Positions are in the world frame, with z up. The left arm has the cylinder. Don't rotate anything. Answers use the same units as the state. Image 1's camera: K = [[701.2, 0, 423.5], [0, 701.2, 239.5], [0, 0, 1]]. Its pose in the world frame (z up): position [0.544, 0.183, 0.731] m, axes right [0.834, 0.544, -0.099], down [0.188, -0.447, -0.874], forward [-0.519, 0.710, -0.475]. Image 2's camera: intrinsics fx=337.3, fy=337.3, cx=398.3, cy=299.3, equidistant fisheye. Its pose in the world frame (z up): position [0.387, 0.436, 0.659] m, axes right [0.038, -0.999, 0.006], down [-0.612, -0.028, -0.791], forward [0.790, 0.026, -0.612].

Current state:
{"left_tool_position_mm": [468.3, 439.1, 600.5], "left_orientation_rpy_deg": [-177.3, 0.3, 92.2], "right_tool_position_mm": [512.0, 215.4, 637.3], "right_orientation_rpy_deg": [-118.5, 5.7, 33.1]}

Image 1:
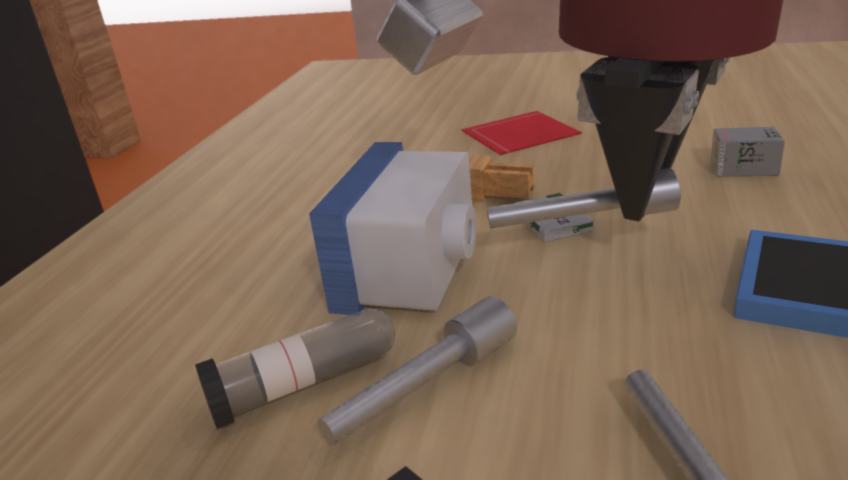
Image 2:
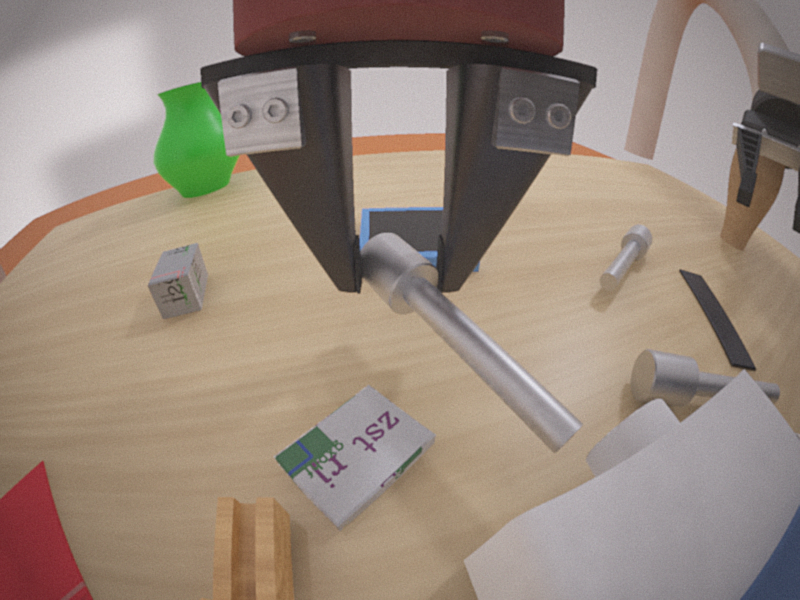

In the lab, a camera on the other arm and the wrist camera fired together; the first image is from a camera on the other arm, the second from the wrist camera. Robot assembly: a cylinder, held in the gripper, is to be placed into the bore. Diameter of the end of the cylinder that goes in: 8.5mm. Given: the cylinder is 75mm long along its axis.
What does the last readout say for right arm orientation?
[-118.5, 5.7, 33.1]

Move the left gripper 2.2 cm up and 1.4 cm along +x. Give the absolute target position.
[482.3, 439.1, 622.5]

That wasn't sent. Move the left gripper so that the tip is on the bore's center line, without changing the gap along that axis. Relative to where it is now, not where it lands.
[3.9, -12.8, 0.8]
